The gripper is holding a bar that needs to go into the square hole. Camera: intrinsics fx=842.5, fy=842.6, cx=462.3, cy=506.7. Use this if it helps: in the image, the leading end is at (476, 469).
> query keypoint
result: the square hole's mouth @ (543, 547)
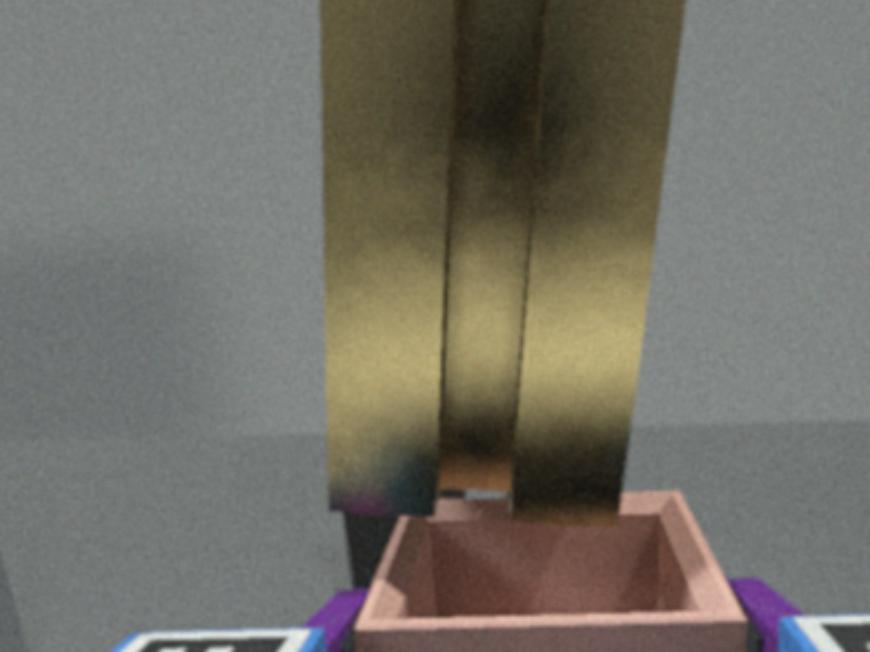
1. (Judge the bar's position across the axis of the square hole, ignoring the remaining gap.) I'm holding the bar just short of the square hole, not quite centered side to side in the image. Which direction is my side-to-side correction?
Rightward.
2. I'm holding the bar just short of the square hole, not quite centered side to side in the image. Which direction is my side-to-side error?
Leftward.
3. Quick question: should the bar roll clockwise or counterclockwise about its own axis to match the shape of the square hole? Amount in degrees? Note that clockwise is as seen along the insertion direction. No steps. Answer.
Clockwise, 2°
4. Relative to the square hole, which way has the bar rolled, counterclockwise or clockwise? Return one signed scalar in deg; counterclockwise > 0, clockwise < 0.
2
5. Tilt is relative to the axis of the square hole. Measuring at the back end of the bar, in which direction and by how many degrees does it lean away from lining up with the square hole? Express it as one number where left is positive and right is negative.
-7°
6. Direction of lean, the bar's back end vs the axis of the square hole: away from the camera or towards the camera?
Towards
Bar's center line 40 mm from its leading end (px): (497, 99)
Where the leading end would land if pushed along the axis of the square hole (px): (480, 528)
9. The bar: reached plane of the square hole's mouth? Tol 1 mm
No
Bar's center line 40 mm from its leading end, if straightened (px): (453, 102)
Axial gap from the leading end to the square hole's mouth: 7.5 mm
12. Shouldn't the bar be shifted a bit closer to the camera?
Yes
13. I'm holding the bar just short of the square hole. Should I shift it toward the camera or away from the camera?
I should shift it toward the camera.
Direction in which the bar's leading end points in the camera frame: [-0.05, 0.92, 0.39]
